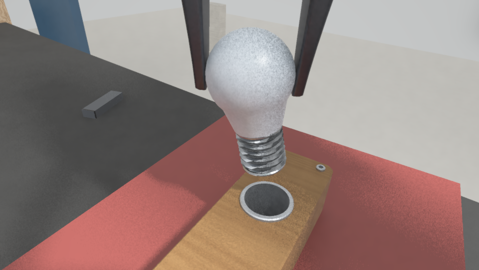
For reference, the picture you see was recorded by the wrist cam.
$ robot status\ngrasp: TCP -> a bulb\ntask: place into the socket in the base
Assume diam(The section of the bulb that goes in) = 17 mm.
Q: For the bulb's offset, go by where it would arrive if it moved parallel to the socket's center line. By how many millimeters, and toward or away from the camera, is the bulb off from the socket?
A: 5 mm away from the camera.
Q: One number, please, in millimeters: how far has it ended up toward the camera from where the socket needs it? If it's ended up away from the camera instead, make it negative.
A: -5 mm
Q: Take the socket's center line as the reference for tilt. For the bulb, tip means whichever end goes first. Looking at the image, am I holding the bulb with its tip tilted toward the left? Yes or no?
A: No
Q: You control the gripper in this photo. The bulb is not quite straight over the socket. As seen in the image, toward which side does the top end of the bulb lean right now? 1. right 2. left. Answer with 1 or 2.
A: 2
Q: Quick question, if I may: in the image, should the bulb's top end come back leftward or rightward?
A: It should come back 12° rightward.
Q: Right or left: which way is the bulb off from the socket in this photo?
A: It's off to the left.
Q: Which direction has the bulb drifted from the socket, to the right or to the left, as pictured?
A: It has drifted to the left.
